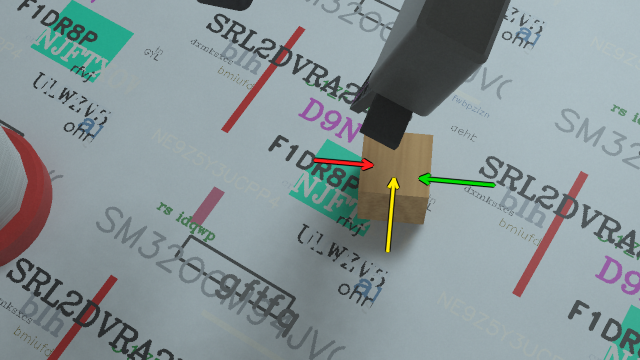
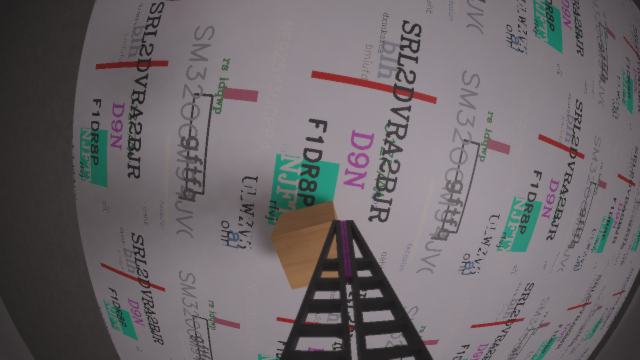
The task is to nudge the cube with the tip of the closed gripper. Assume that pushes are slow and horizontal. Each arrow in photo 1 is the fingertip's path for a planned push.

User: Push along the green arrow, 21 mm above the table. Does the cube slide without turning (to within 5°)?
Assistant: Yes
